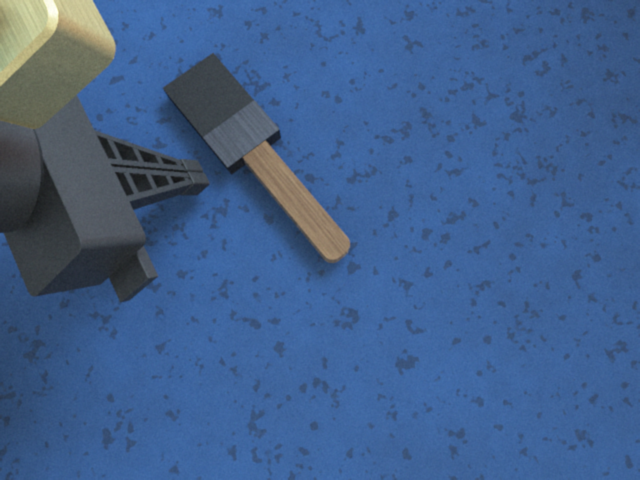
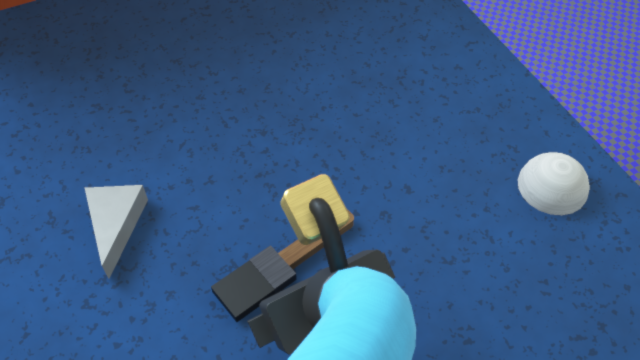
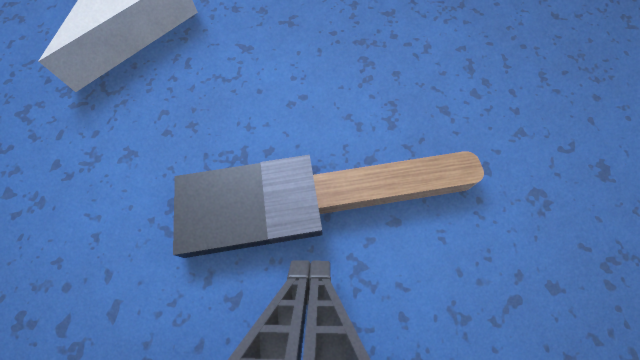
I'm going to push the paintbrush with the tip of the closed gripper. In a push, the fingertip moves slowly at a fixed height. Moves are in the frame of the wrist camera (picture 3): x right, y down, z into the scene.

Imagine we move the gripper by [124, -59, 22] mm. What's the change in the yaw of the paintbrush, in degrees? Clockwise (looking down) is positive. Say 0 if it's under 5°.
0

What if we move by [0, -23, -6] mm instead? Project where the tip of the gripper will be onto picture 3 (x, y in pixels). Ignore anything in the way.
[310, 226]
